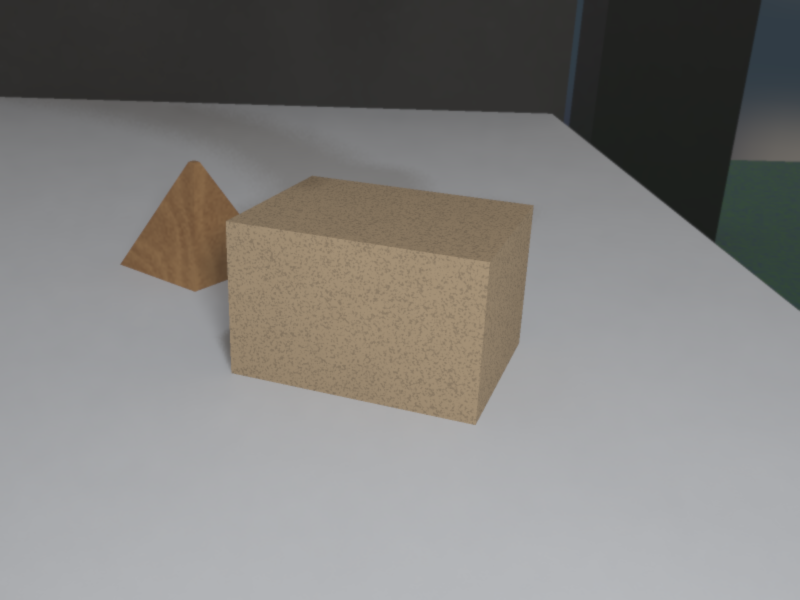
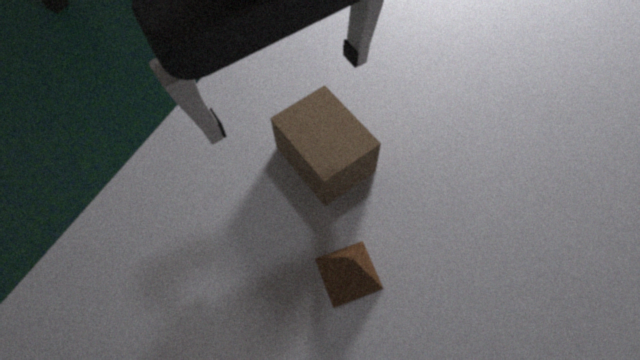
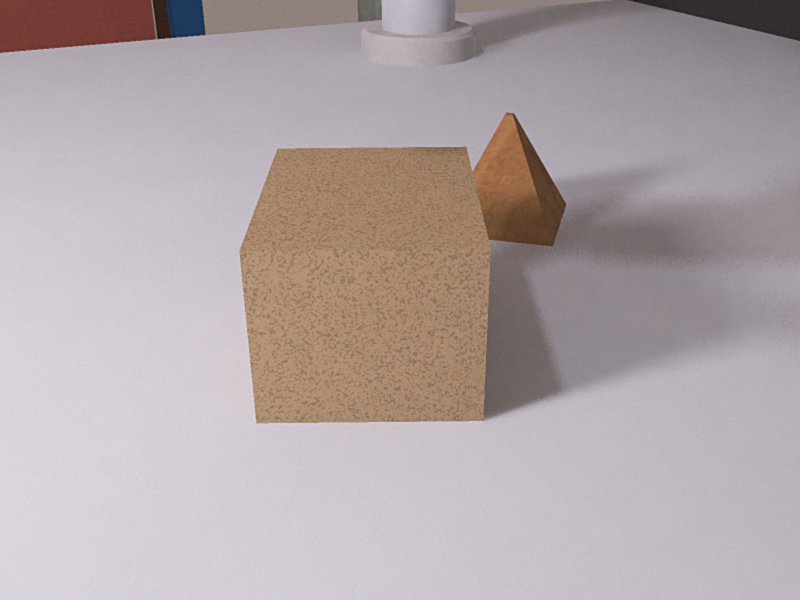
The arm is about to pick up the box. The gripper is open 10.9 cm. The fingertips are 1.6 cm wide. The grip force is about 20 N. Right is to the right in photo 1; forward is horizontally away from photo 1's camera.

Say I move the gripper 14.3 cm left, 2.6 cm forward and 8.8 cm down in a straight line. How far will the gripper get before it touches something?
All the way
